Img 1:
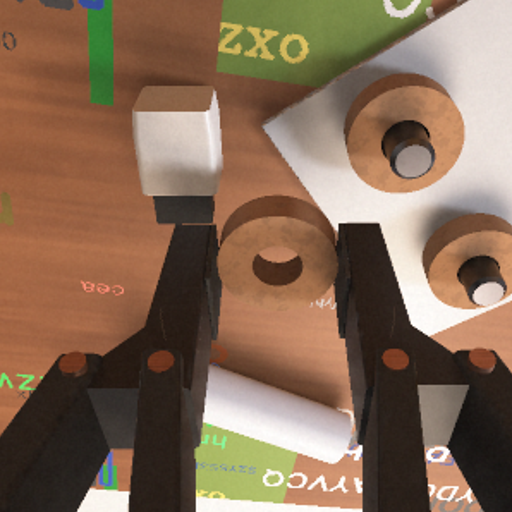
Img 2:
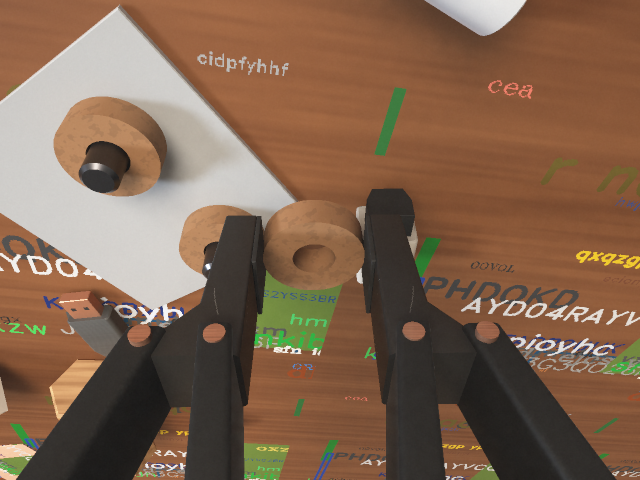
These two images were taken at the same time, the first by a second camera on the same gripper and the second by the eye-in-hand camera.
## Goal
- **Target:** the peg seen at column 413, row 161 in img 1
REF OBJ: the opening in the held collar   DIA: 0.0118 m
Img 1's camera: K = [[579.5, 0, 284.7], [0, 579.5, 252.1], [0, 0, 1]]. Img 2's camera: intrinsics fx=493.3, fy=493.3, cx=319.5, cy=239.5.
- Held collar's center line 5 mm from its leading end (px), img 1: (277, 256)
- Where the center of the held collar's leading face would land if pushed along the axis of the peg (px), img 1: (278, 238)
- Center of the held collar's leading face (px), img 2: (313, 235)
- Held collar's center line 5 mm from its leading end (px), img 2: (313, 248)
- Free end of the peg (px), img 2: (217, 275)
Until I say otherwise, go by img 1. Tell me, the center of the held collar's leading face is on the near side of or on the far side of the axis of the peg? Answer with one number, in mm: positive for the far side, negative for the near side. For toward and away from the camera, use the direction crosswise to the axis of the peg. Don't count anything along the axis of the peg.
14.0
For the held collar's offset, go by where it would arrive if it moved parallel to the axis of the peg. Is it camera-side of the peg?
No.
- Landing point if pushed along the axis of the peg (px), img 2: (313, 229)
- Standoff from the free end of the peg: 2.3 mm
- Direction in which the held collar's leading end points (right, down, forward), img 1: [0.01, -0.61, 0.80]
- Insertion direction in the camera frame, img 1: [-0.01, -0.59, 0.80]
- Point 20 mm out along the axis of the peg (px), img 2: (209, 328)
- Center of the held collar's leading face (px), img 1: (278, 243)
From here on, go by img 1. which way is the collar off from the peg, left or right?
left
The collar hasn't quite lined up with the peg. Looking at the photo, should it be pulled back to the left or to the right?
It should be pulled back to the right.
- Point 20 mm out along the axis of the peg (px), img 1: (432, 208)
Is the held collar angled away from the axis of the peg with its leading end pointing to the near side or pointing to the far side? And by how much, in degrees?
1° to the near side
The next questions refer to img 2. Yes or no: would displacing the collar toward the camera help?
No
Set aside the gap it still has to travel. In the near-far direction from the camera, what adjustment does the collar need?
Move it farther from the camera.
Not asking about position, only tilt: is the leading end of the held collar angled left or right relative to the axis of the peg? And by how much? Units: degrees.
1° left
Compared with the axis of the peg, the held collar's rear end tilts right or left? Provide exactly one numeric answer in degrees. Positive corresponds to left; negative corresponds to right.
-1
